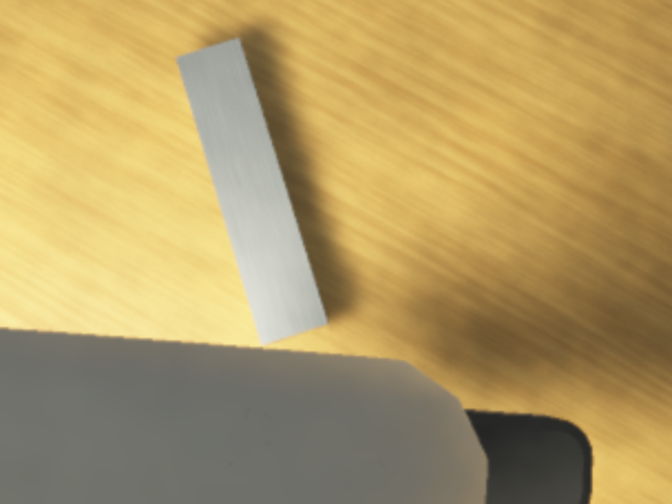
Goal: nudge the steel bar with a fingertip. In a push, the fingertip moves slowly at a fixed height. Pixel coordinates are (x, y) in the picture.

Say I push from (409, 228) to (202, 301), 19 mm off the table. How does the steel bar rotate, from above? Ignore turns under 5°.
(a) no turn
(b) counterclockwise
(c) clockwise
c
